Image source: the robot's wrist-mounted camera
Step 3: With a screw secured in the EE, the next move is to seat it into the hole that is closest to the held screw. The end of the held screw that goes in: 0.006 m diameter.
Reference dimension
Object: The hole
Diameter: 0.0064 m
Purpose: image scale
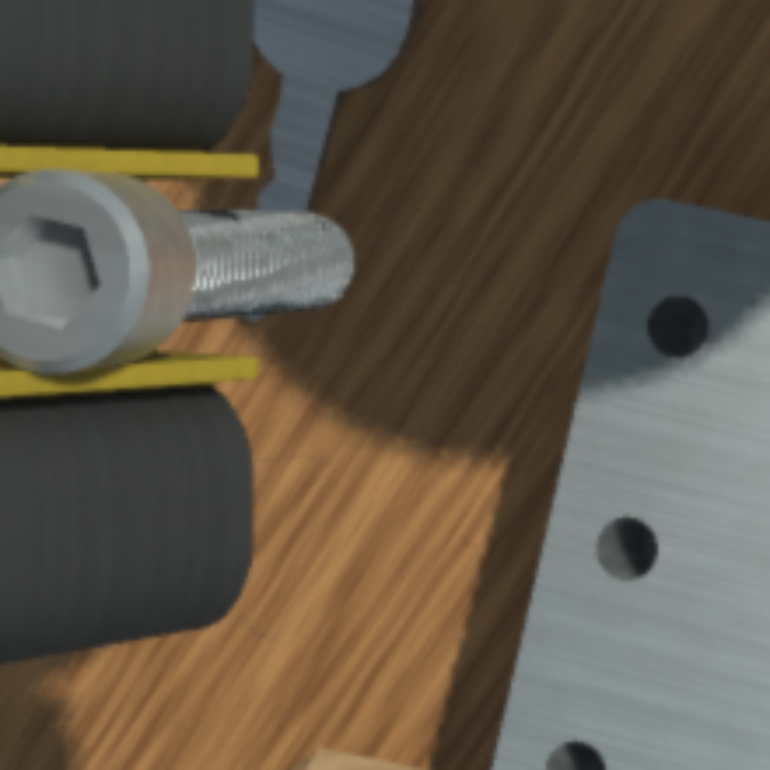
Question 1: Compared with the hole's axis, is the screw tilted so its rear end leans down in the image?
yes
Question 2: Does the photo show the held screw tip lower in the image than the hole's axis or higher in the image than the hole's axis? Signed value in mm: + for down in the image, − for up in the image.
-0.2
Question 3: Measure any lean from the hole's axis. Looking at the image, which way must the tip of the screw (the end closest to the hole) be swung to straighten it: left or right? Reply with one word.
right
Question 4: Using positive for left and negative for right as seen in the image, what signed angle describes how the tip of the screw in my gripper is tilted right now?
2.6°
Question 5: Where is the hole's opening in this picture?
[677, 326]
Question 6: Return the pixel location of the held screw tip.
[309, 261]
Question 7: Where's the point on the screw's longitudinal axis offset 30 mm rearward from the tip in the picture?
[80, 270]
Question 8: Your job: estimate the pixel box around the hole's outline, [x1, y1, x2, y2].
[647, 295, 708, 358]
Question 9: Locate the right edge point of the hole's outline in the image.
[708, 326]
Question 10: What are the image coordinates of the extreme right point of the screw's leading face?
[355, 260]
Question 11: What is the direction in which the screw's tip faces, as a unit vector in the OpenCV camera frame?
[0.12, 0.00, 0.99]
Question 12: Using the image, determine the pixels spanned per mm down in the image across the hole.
9.9
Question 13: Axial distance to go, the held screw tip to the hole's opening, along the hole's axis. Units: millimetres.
Can't tell exactly from nearly end-on: probably 83 to 105 mm. A look from the side would help.
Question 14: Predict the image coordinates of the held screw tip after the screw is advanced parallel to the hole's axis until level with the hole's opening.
[646, 325]
